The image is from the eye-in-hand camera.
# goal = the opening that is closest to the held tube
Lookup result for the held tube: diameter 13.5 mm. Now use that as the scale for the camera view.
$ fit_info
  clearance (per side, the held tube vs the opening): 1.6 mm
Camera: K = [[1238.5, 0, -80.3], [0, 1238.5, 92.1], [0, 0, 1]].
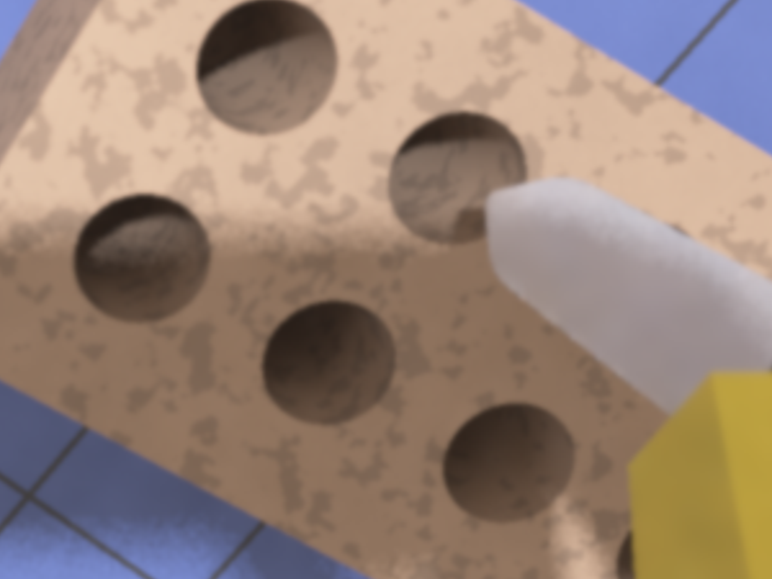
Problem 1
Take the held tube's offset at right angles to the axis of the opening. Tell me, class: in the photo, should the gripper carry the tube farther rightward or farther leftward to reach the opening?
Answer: It should carry it farther leftward.

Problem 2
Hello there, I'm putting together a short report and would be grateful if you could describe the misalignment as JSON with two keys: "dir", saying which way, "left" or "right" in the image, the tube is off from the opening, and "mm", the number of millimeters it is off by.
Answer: {"dir": "right", "mm": 1}

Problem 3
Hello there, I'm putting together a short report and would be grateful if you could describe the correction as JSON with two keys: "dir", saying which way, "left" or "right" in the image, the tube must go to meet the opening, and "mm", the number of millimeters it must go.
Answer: {"dir": "left", "mm": 1}
